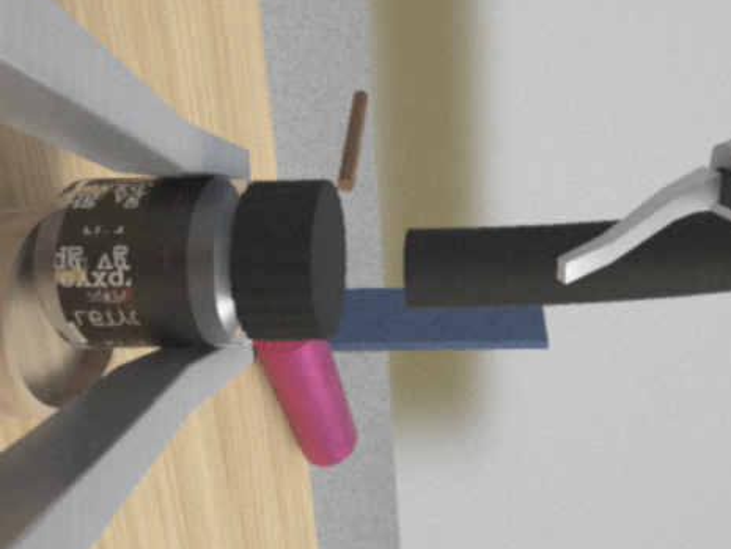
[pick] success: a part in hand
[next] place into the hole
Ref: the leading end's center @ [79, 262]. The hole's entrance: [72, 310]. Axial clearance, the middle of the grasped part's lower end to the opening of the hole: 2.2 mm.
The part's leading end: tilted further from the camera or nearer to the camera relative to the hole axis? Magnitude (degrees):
0.0°
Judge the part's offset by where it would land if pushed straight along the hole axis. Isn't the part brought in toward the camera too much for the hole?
Yes
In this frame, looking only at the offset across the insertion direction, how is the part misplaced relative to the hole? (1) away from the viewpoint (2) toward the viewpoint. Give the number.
2
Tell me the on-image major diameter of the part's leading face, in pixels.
145 px
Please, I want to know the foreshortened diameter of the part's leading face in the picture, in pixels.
83 px
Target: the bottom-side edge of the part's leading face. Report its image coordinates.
[76, 335]
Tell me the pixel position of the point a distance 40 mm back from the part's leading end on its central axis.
[322, 259]
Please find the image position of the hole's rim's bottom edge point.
[68, 406]
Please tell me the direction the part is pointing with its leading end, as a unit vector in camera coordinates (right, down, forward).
[-1.00, 0.01, -0.01]
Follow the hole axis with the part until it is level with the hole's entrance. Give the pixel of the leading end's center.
[66, 262]
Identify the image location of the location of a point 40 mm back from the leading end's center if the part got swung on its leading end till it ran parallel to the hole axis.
[322, 259]
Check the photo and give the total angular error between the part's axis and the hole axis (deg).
0.0°
